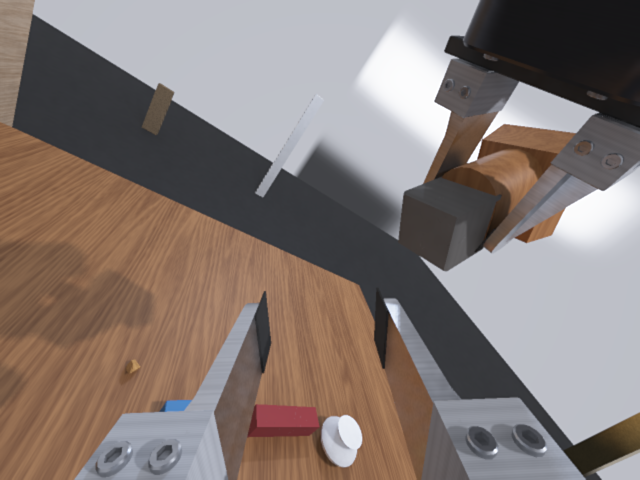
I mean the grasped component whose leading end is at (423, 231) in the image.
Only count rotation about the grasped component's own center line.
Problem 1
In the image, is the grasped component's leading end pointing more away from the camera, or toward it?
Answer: toward
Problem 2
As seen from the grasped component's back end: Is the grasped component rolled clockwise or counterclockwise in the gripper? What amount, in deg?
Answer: 17° clockwise
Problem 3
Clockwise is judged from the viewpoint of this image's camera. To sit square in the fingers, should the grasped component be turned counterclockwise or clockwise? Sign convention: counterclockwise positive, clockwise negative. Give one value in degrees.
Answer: -17
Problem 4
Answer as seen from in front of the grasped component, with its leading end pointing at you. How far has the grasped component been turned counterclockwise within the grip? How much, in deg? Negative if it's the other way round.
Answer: 17
